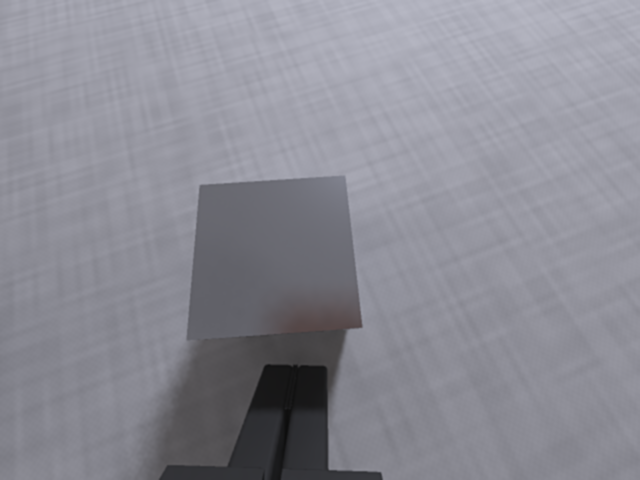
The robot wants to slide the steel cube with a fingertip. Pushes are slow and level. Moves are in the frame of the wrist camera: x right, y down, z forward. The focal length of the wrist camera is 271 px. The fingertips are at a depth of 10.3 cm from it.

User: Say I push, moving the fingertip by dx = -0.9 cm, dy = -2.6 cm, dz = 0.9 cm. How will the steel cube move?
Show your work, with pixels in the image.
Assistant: The push goes from (295, 389) to (276, 314).
In the image, it goes mostly up.
The center of mass is at (284, 267). Projected to the push's height, it's at (288, 273).
The push's line passes left of the center of mass.
Pushing up, left of the center of mass, turns it clockwise.
Answer: It slides, and turns clockwise by about 5° (seen from above).

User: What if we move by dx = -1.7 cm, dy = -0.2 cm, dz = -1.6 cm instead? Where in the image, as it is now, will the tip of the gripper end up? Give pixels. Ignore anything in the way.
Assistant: (238, 409)

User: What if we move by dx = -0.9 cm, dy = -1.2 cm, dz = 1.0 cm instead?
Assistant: (276, 347)

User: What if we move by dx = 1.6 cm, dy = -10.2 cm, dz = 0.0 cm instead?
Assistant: (337, 122)

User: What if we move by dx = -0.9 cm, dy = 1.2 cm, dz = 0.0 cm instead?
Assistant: (272, 420)
